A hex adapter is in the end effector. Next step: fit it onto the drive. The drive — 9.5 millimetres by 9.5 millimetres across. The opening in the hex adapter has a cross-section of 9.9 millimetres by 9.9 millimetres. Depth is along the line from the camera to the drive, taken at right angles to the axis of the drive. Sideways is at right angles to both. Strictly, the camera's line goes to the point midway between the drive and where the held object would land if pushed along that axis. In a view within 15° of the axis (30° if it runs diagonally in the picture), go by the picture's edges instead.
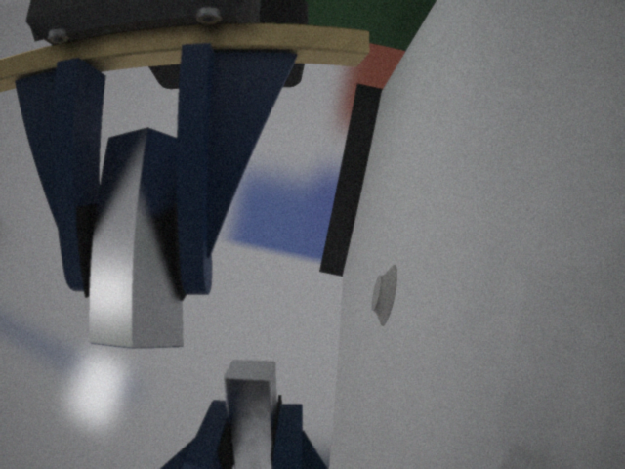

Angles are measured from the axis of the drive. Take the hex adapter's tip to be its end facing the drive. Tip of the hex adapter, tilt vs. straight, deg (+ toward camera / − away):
16°
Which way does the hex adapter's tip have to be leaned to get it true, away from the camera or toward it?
Away
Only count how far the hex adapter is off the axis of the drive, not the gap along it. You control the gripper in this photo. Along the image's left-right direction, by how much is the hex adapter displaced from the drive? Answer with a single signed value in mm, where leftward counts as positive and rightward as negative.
+24 mm
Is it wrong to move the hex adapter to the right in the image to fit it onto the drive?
No
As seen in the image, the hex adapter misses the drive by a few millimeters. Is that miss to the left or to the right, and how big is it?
To the left, 24 mm
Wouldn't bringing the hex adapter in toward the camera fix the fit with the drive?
Yes
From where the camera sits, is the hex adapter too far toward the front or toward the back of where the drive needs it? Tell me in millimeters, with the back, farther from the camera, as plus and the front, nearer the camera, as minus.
+11 mm
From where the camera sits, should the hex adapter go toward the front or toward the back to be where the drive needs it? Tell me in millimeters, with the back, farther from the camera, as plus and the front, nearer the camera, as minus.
-11 mm
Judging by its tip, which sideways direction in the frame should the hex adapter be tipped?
Right
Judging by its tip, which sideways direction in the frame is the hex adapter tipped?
Left
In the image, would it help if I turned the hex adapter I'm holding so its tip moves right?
Yes
